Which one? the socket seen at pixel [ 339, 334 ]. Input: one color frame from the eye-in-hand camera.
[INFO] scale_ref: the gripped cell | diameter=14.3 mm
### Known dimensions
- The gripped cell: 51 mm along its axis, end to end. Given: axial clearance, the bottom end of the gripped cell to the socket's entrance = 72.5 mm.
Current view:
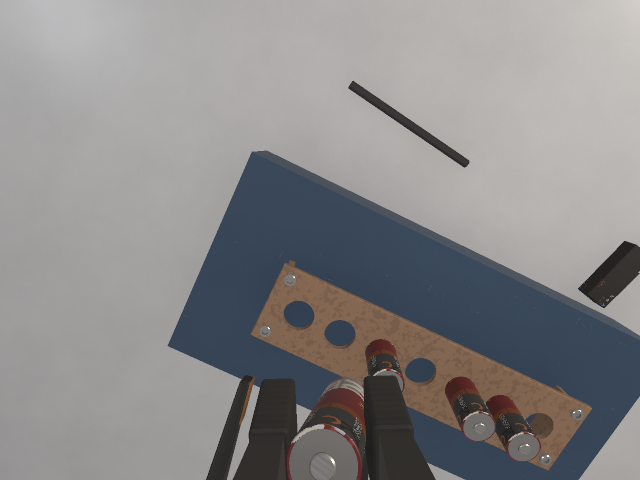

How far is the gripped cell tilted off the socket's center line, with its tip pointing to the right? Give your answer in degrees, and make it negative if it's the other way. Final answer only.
6
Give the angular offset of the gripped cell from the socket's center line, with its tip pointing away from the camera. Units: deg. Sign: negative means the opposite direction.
20
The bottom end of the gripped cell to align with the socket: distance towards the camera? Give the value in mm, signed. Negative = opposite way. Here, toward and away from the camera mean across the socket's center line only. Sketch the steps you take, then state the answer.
Tip at (346, 401), socket at (339, 334)
Gap along the axis ≈ 72.5 mm
Pushed straight in, it lands at (342, 310)
Its miss has a component of 24.0 px nearer to the camera
Scale that way ≈ 2.01 px/mm
Offset = 24.0 / 2.01 = 11.9 mm
Answer: -11.9
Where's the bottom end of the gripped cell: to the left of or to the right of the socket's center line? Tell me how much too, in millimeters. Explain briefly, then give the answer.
Tip at (346, 401), socket at (339, 334)
Gap along the axis ≈ 72.5 mm
Pushed straight in, it lands at (342, 310)
Its miss has a component of 3.6 px to the right
Scale that way ≈ 2.15 px/mm
Offset = 3.6 / 2.15 = 1.7 mm
Answer: 1.7 mm right
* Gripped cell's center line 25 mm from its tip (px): (337, 426)
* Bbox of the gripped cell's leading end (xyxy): [322, 376, 370, 426]
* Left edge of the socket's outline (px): (324, 335)
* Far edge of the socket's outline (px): (340, 349)
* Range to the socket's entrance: 20.7 cm
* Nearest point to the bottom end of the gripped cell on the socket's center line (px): (342, 436)
